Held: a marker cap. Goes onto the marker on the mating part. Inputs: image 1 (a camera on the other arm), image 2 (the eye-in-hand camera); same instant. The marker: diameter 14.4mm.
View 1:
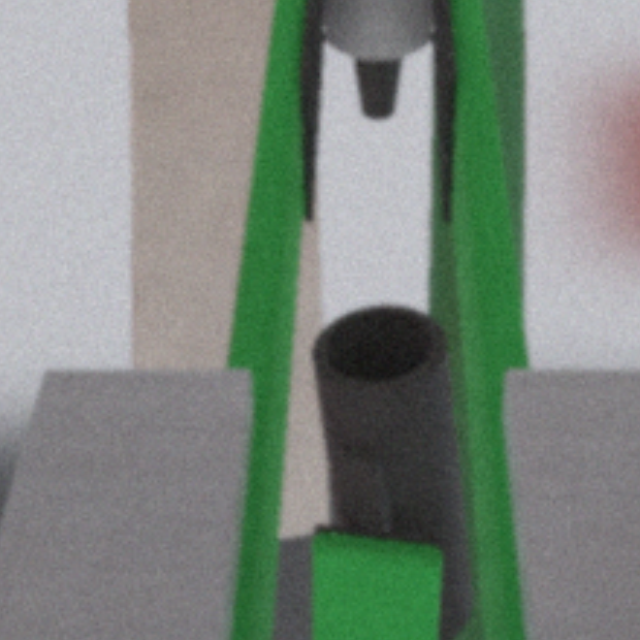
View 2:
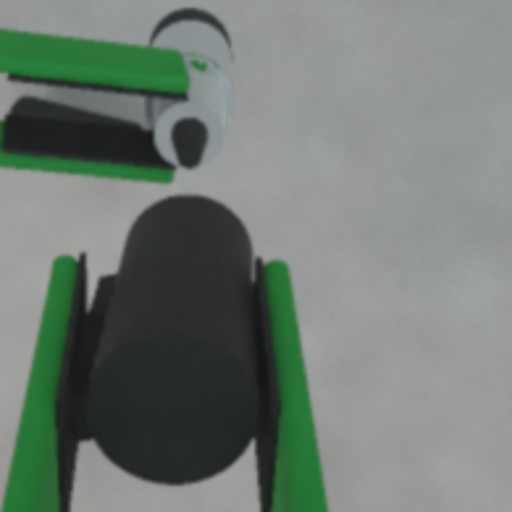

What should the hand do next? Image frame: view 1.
Swing the marker cap's rear end 6° to the left and 3° away from the viewer, pivoting on its leading end. Then slide it straight on.

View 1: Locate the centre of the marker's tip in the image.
(378, 111)

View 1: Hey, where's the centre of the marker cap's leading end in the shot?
(379, 345)

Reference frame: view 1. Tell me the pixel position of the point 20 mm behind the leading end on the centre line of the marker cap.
(392, 458)

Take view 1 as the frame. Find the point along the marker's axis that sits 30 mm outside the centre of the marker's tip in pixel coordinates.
(378, 301)

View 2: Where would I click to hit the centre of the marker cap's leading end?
(188, 254)

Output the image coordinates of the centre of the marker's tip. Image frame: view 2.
(189, 158)

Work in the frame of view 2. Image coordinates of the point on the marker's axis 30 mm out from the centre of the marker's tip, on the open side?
(189, 232)

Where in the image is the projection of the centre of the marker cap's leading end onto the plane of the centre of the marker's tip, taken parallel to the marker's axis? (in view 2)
(189, 157)

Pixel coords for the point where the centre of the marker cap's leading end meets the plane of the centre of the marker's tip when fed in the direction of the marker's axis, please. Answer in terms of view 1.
(379, 111)

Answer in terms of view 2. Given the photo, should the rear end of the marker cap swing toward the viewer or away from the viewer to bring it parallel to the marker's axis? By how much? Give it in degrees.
6° away

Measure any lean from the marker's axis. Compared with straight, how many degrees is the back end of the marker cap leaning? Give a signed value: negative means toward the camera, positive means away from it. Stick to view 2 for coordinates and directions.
-6°
